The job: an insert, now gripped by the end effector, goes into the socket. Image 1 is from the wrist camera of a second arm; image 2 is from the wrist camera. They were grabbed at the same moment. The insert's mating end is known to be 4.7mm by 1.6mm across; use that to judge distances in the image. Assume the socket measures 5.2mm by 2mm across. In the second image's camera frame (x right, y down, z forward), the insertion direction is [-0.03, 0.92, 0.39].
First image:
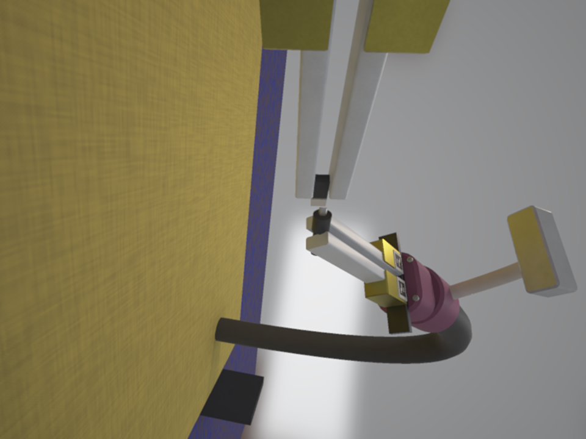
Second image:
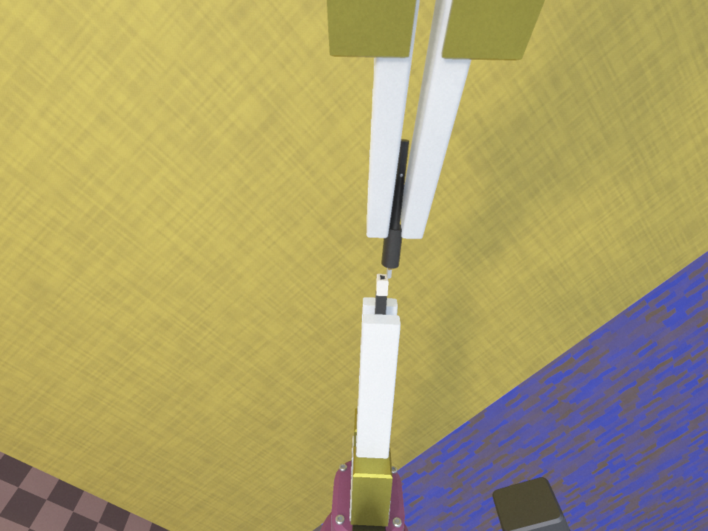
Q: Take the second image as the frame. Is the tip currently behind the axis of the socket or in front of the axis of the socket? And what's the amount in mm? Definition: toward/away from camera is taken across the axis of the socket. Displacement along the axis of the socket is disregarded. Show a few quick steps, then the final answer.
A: The second image: tip at (388, 276), socket at (382, 277)
The first image: tip at (323, 208), socket at (317, 202)
Let g be the gap along the axis, d the offset away from the second image's camera, and s the offset to the right in the second image
s ≈ 2.7 mm
In the second image it looks 0.6 mm out along the axis: 0.92 g + 0.4 d = 0.6
In the first image it looks 3.5 mm across the axis (right is positive): -0.98 d + 0.21 s = 3.5
Solving: g = 2.0 mm, d = -3.0 mm
Answer: 3.0 mm in front

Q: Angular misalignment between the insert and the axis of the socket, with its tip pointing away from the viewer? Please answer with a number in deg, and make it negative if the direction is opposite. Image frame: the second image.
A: 1
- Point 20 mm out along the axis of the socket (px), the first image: (315, 220)
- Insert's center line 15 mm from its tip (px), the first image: (321, 222)
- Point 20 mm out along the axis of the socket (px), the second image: (385, 235)
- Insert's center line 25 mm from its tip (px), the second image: (394, 222)
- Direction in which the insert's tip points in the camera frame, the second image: [-0.06, 0.91, 0.40]
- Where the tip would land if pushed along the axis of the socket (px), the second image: (388, 280)
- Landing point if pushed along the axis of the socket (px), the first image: (323, 206)
